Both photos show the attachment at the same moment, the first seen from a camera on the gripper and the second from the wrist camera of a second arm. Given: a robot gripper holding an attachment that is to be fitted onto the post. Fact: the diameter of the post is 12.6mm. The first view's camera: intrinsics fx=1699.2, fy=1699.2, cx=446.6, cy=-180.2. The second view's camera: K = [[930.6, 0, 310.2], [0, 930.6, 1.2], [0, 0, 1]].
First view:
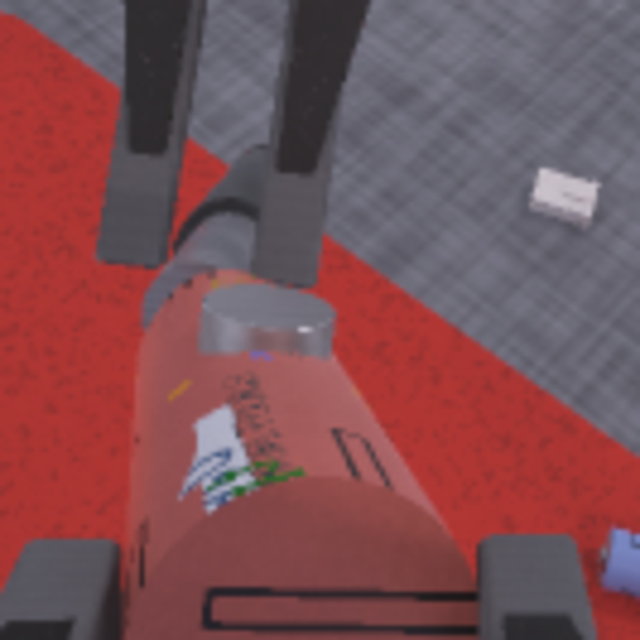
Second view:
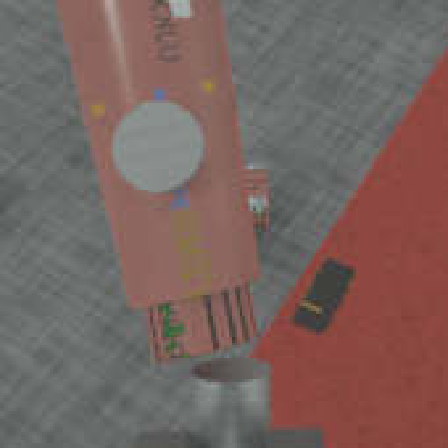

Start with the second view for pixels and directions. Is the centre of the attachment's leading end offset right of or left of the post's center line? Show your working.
Leading end at [206, 347], post at [231, 369]
Gap along the axis ≈ 3.0 mm
Pushed straight on, it lands at [206, 366]
Its miss has a component of 25.2 px left
Scale that way ≈ 6.38 px/mm
Offset = 25.2 / 6.38 = 3.9 mm
So: left
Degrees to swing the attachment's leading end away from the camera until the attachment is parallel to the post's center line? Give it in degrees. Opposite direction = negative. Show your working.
If it were straight, the attachment would be seen about 74° from end-on
It's seen about 83° from end-on
Its back end leans 83 - 74 = 9° farther from the camera, so its leading end points closer to the camera
So: 9
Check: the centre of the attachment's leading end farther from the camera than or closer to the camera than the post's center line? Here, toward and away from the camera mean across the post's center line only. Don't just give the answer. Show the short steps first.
Leading end at [206, 347], post at [231, 369]
Gap along the axis ≈ 3.0 mm
Pushed straight on, it lands at [206, 366]
Its miss has a component of 4.2 px farther from the camera
Scale that way ≈ 1.98 px/mm
Offset = 4.2 / 1.98 = 2.1 mm
So: farther
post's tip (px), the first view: [193, 314]
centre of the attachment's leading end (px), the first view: [222, 338]
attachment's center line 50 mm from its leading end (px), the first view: [273, 532]
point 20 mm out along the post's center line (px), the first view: [173, 347]
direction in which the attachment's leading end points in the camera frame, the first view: [-0.22, -0.06, 0.97]
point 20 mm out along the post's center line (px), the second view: [231, 239]
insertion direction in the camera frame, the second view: [0.01, 1.00, -0.08]
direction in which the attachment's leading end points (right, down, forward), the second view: [0.22, 0.95, -0.20]
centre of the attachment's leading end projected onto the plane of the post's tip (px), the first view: [224, 334]
